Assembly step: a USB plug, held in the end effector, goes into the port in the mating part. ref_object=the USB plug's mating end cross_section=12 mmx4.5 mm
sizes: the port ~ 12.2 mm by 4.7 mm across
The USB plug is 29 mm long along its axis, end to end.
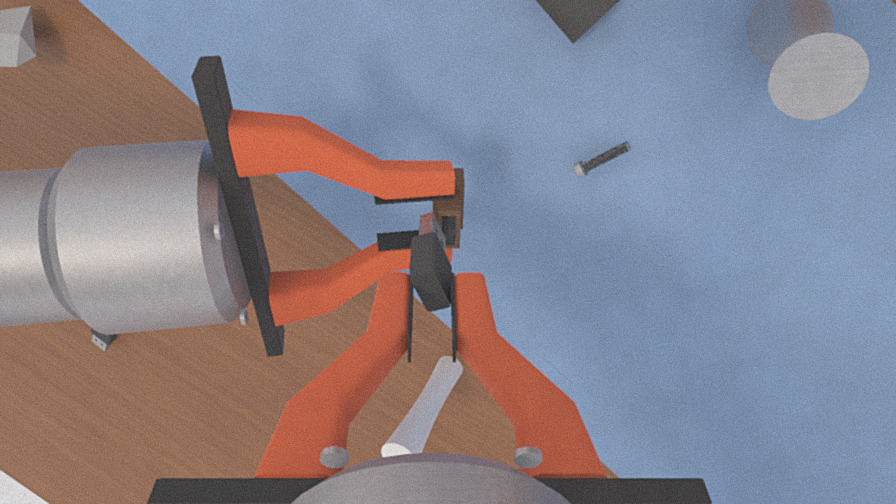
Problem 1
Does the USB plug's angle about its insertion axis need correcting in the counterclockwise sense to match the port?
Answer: No.

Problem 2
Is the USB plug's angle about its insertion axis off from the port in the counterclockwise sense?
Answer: Yes.

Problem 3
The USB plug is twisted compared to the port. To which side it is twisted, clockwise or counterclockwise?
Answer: Counterclockwise

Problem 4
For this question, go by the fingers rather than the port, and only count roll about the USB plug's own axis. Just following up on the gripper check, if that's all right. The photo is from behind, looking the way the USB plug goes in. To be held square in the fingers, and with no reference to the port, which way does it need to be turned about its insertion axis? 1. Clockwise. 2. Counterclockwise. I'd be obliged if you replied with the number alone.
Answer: 1

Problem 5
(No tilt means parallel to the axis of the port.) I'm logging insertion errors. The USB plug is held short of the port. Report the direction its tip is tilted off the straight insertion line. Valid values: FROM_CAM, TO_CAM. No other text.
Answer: TO_CAM

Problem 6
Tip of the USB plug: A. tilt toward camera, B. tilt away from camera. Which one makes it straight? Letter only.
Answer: B

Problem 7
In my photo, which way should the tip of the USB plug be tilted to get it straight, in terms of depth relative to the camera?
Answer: Away from the camera

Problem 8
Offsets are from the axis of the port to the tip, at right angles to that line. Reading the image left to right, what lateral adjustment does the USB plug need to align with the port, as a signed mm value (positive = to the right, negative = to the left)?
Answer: +5.1 mm

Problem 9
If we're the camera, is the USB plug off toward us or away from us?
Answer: toward us

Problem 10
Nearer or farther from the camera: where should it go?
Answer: farther
